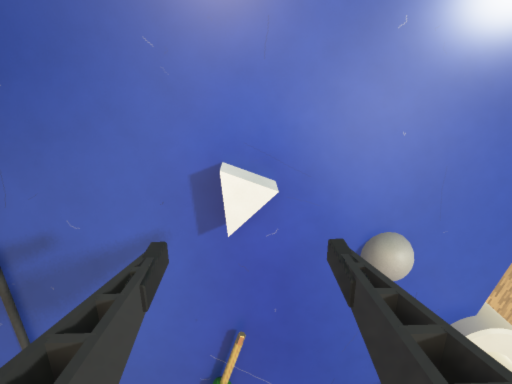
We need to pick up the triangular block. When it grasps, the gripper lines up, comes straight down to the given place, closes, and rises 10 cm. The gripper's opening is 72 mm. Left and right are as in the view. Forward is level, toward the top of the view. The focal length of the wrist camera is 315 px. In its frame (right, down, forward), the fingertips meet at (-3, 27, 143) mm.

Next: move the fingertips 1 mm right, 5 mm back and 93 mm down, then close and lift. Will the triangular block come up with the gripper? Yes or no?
Yes

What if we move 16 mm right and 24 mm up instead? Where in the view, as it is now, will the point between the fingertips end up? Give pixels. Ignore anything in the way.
(291, 281)

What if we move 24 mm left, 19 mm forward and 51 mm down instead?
(207, 179)

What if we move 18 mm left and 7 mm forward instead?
(206, 237)

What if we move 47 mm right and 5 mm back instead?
(349, 259)
